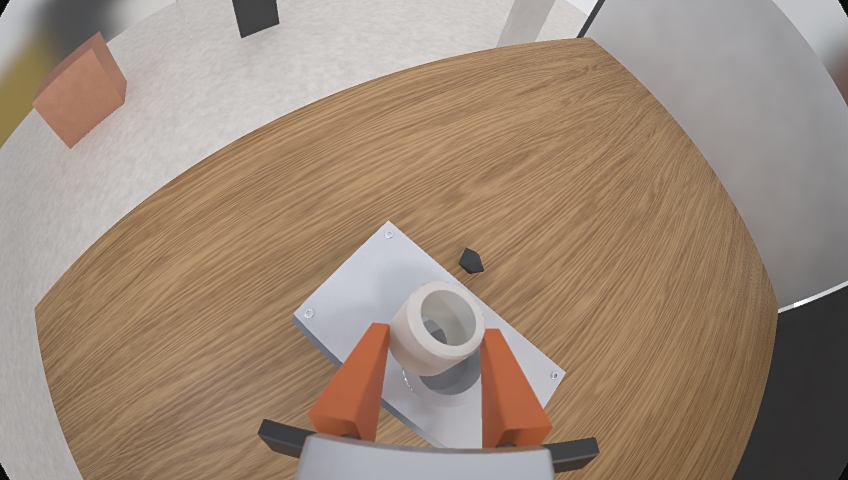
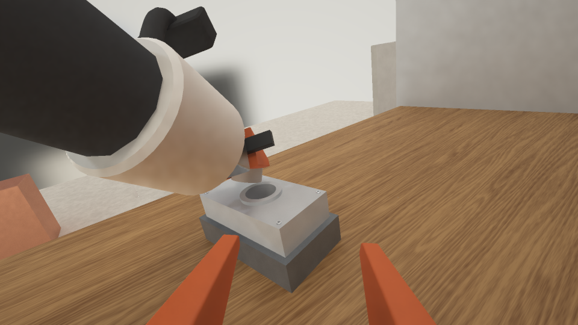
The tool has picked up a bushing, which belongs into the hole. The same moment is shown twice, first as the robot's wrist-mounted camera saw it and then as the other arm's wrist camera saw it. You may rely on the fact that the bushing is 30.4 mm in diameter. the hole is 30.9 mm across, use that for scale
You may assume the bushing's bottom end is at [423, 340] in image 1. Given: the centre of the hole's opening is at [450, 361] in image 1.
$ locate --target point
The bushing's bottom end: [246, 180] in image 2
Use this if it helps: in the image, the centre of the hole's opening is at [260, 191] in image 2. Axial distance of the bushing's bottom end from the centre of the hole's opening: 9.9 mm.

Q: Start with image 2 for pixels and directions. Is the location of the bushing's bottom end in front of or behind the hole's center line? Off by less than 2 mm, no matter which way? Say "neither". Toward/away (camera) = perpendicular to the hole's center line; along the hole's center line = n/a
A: Behind
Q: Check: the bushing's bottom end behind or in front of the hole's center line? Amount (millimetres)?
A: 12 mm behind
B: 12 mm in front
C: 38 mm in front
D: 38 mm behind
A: A
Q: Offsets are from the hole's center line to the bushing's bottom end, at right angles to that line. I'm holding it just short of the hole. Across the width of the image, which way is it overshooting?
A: To the left.
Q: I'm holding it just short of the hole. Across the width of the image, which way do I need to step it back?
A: To the right.
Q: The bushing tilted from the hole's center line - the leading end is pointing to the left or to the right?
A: Left
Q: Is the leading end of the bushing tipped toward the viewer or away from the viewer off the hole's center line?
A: Toward
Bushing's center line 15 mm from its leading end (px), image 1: [439, 326]
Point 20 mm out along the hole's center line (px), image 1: [463, 361]
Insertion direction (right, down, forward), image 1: [-0.16, 0.38, 0.91]
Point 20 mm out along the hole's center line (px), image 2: [256, 172]
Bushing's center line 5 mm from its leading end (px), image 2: [247, 175]
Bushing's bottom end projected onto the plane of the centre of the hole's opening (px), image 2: [248, 188]
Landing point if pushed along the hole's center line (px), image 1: [419, 341]
